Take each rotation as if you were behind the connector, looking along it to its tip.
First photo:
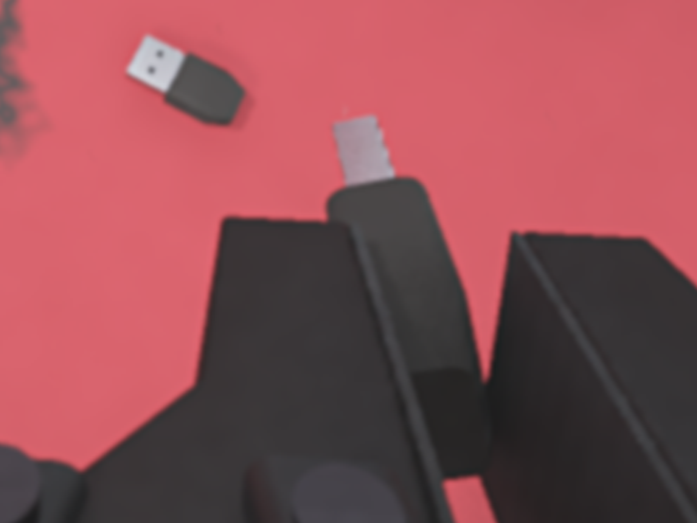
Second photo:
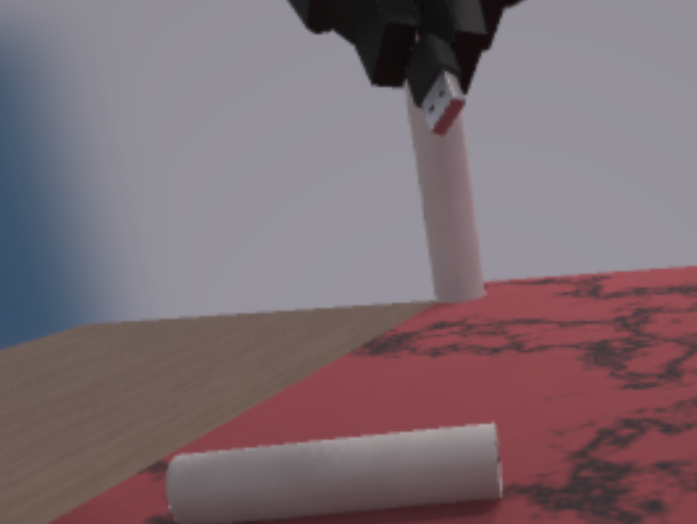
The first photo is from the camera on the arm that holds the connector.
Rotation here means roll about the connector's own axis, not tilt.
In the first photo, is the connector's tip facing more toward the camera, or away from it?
Away
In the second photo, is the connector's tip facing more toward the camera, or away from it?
Toward
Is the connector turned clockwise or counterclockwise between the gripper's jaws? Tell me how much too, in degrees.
Counterclockwise, 17.5°
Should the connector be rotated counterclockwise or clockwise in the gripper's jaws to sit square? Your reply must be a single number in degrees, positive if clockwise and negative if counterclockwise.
+17.5
